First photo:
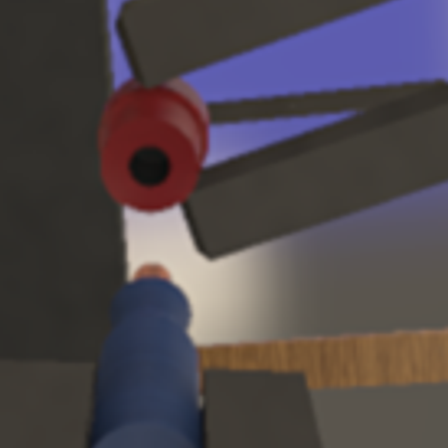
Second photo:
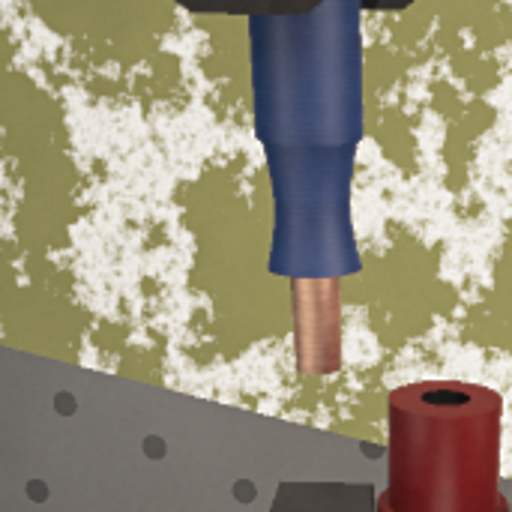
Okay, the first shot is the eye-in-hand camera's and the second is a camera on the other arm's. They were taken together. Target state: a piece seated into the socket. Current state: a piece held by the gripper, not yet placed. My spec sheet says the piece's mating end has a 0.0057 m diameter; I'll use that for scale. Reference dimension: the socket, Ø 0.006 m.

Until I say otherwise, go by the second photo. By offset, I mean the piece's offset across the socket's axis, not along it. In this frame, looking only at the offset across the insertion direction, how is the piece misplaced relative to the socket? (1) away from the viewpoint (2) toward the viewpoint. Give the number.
1

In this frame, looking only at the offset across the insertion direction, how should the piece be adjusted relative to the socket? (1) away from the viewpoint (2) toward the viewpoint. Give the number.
2

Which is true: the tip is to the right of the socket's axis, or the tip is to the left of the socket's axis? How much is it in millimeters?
left, 15.0 mm

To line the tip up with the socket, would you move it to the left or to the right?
right
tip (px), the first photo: (152, 280)
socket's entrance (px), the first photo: (149, 166)
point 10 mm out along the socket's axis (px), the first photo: (146, 187)
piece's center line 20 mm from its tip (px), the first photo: (150, 338)
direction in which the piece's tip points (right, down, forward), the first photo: [-0.01, -0.43, 0.90]
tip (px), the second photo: (319, 367)
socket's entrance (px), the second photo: (445, 397)
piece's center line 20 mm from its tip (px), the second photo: (312, 199)
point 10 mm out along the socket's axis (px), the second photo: (447, 314)
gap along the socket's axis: 1.7 mm
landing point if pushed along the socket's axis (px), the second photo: (319, 380)
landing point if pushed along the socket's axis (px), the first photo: (152, 276)

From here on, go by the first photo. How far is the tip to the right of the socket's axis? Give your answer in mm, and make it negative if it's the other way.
+2.3

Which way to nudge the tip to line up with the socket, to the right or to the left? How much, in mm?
left, 2.3 mm
